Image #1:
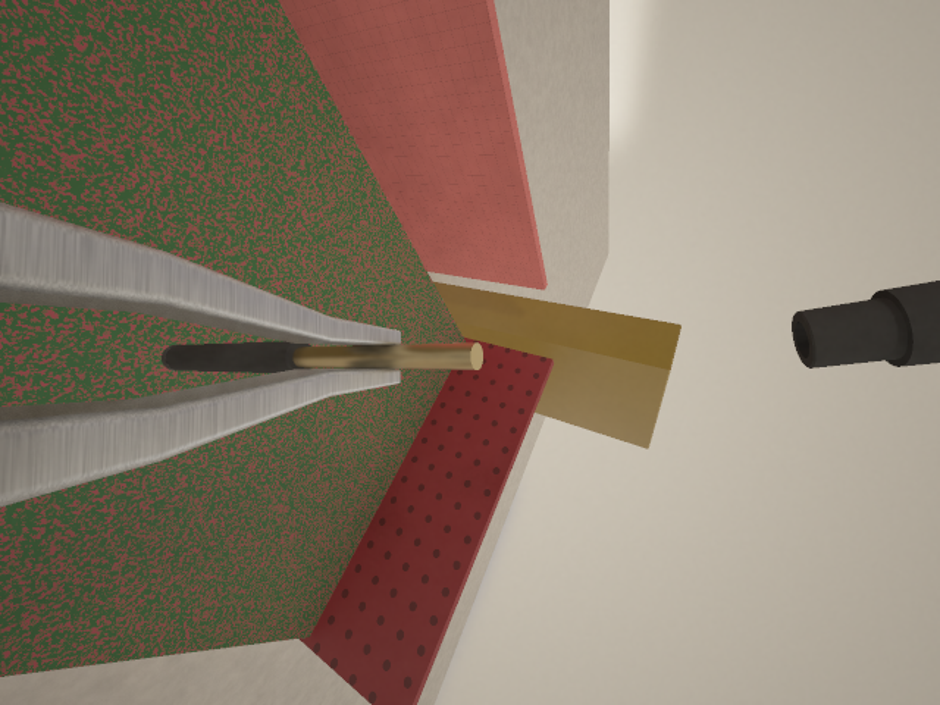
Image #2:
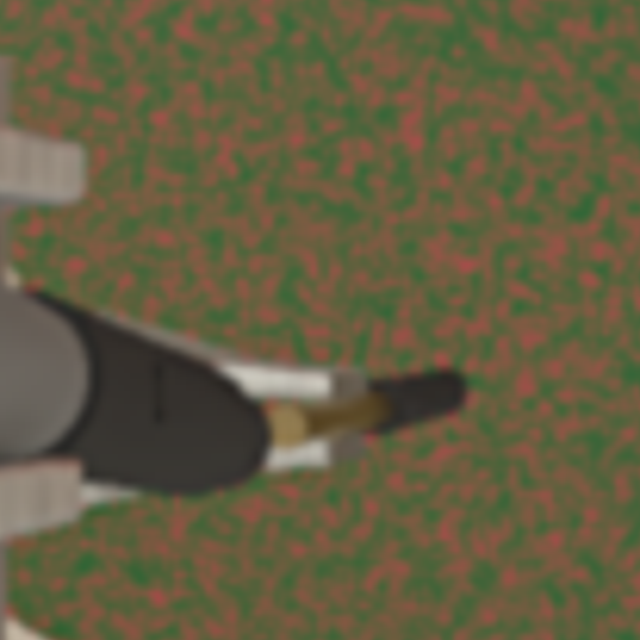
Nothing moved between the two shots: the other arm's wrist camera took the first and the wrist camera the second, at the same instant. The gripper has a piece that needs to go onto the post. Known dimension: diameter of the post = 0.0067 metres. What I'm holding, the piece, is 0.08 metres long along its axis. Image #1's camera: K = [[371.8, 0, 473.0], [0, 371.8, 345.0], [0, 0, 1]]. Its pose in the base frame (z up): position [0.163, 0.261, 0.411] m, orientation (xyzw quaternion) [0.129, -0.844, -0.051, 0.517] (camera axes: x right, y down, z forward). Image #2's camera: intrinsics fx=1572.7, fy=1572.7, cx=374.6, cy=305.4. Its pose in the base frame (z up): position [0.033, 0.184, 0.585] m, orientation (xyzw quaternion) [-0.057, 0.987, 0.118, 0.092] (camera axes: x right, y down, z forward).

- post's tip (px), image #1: x=477, y=356
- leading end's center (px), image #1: x=801, y=340
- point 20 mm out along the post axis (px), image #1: x=558, y=356
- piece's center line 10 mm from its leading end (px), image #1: x=873, y=330
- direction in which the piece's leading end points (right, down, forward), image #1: [-0.88, 0.16, 0.45]
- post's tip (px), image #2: x=284, y=428
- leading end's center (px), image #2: x=223, y=438
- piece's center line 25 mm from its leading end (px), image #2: x=144, y=416
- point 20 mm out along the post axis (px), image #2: x=244, y=437
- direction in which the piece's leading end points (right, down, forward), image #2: [0.19, 0.16, 0.97]
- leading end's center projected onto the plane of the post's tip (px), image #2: x=356, y=409
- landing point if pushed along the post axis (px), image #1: x=495, y=345
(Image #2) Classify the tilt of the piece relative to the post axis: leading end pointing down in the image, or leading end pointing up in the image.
down
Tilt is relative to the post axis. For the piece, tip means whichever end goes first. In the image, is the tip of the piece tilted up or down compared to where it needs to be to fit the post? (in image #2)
down
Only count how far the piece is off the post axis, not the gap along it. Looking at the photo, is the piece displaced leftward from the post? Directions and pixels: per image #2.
No
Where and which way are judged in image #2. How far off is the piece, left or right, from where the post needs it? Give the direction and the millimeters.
10.9 mm right
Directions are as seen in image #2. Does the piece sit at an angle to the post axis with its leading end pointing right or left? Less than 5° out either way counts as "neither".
neither
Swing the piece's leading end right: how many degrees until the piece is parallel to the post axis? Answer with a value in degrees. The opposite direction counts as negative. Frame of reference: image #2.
+0.8
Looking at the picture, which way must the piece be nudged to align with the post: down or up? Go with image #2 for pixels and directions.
Down
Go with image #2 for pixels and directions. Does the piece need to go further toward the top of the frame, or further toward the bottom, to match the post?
Further toward the bottom
